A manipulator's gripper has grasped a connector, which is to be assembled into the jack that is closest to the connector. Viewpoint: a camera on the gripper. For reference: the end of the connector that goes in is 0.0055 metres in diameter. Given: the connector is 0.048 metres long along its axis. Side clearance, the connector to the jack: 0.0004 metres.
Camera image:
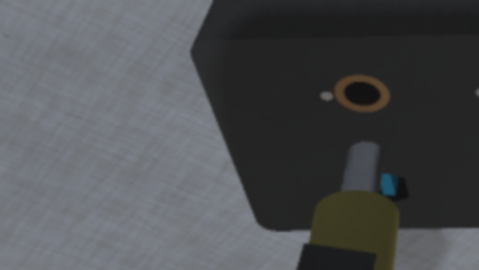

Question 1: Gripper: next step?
Swing the connector's tail end 3.4° left, pivoting on its tip. Move the connector 2.8 mm left and 7.6 mm away from the camera. Then slide it straight in.
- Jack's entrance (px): [362, 93]
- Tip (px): [367, 149]
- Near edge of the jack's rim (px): [364, 81]
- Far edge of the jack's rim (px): [359, 105]
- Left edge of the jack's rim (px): [343, 90]
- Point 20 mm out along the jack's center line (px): [336, 198]
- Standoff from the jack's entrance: 16.0 mm
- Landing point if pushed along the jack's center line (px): [385, 67]
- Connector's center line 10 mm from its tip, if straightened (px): [354, 208]
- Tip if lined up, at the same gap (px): [342, 175]
